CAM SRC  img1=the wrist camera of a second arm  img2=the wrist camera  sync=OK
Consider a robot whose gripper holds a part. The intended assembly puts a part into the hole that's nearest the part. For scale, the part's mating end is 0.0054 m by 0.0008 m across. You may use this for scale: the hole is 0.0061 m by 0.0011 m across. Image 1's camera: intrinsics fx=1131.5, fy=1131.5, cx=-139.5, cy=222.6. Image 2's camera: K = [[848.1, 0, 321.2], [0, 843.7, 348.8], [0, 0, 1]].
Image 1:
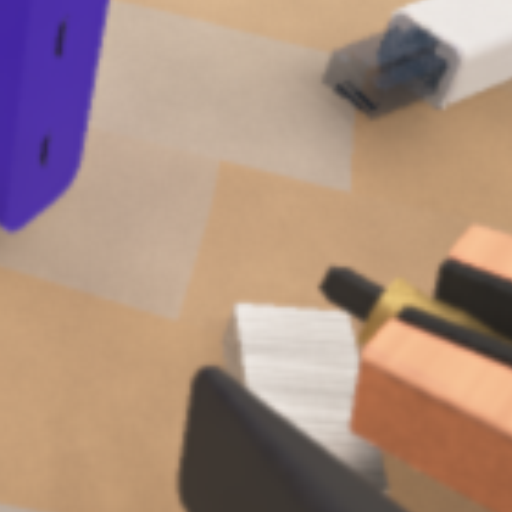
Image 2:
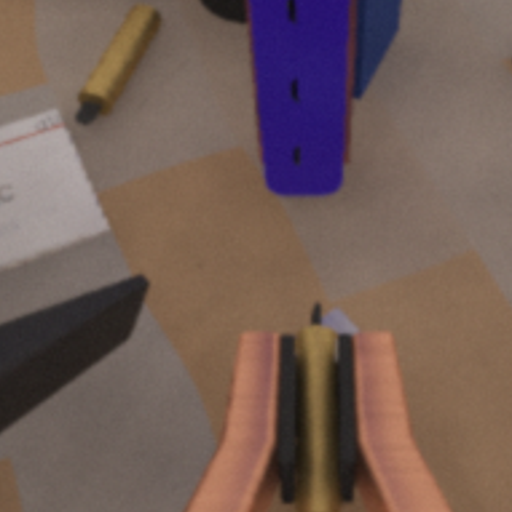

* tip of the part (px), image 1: x=323, y=278
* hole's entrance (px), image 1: x=44, y=151
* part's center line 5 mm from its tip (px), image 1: x=362, y=301
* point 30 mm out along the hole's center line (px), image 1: x=238, y=267
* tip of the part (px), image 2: x=315, y=306
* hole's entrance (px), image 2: x=296, y=156
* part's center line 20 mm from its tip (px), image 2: x=316, y=403
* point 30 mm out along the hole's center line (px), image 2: x=296, y=273
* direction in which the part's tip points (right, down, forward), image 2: [-0.01, -0.88, 0.48]
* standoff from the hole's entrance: 38.7 mm
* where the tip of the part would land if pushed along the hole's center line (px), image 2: x=313, y=149
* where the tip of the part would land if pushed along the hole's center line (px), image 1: x=63, y=127
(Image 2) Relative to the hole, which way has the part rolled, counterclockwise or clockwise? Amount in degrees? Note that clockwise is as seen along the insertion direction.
Can't tell exactly from this view: probably between 23° clockwise and 6° counterclockwise. I'd look again from closer, or from another side.
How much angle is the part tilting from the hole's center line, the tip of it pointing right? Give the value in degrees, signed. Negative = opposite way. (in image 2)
0
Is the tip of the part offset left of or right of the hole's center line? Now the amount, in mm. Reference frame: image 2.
3.6 mm right
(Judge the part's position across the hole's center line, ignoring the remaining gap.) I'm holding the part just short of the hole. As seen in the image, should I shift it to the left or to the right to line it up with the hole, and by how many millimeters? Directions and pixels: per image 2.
To the left, 3.6 mm
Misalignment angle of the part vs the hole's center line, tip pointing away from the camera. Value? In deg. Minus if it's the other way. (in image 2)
0
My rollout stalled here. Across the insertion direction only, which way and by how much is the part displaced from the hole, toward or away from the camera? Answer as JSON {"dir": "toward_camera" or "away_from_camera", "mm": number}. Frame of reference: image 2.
{"dir": "toward_camera", "mm": 2.0}
